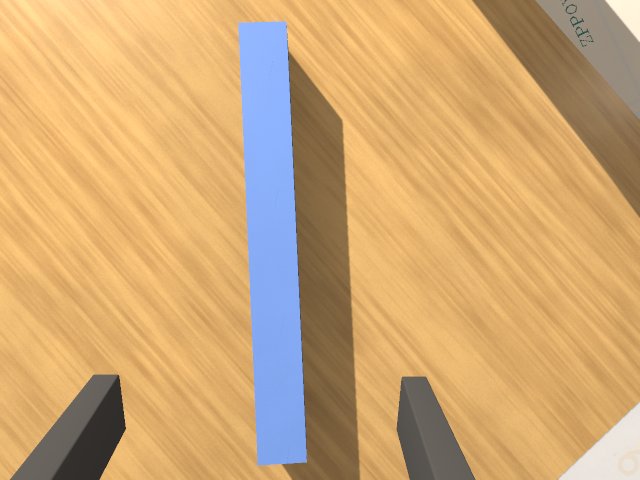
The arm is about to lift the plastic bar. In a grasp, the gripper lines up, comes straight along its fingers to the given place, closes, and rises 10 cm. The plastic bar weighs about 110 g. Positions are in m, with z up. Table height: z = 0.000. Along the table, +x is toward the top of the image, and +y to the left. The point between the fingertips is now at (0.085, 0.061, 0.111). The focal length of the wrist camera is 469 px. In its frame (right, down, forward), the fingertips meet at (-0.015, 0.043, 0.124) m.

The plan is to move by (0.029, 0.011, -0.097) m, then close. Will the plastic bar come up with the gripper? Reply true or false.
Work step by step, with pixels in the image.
Open fingertips: (178, 274) and (333, 277)
Their height above the table: 0.014 m
Way in: clear.
The fingers overlap it by 0.021 m from their tips.
Width at the pads: 0.021 m
Once gripped, the pads press on it head-on.
Weight: about 110 g
Center of mass: (274, 241)
The pads can hold that.
Answer: true

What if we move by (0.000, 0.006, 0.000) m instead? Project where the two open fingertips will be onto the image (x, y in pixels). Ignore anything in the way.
(100, 403) and (378, 404)

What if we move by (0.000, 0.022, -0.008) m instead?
(54, 394) and (316, 395)

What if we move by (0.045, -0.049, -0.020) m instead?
(309, 233) and (539, 237)
